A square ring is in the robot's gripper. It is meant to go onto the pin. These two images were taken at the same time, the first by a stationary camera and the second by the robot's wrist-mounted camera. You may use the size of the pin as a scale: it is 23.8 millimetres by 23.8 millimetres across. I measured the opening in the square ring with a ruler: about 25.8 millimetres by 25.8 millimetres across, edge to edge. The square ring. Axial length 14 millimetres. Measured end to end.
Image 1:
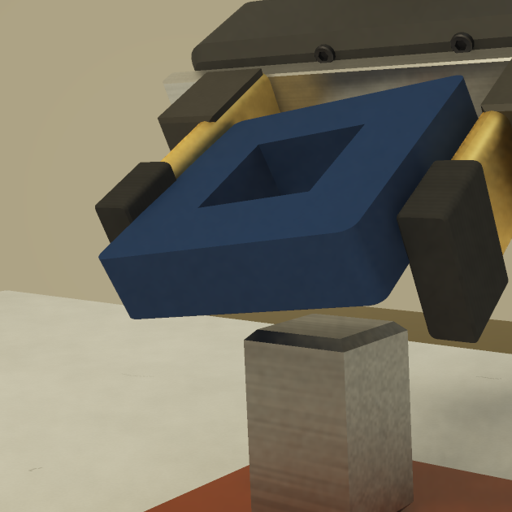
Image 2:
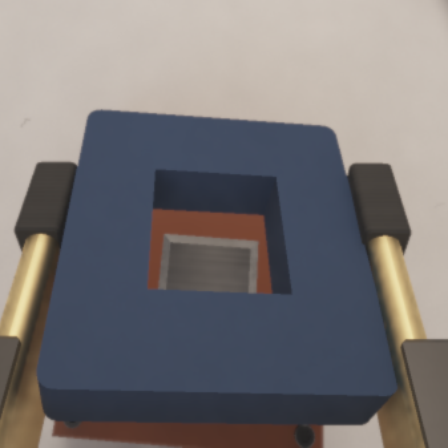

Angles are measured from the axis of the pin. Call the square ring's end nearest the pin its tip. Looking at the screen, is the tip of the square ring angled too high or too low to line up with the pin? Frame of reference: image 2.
Too low
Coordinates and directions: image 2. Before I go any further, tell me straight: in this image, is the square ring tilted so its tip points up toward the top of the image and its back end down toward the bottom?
No
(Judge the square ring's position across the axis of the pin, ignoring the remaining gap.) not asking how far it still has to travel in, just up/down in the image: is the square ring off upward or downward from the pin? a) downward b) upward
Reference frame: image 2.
b
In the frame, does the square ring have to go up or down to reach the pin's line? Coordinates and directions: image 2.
It has to go down in the frame.
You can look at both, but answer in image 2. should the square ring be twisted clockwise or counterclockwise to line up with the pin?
clockwise
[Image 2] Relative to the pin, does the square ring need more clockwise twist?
Yes.
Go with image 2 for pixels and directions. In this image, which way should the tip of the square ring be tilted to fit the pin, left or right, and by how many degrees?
Right, 7.1 degrees
